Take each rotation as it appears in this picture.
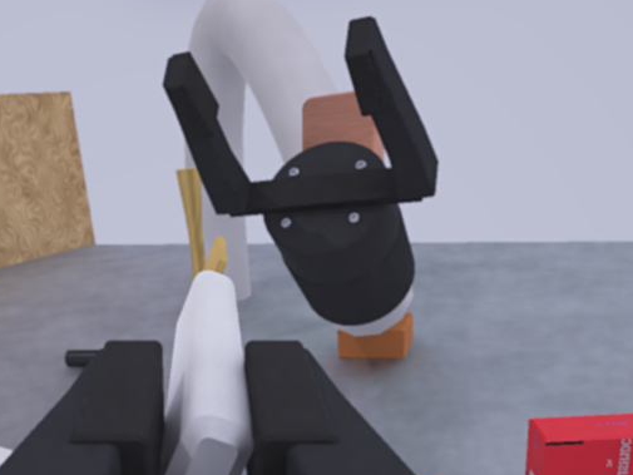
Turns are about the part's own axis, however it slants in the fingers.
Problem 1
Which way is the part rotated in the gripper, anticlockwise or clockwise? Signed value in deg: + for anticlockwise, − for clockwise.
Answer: -21
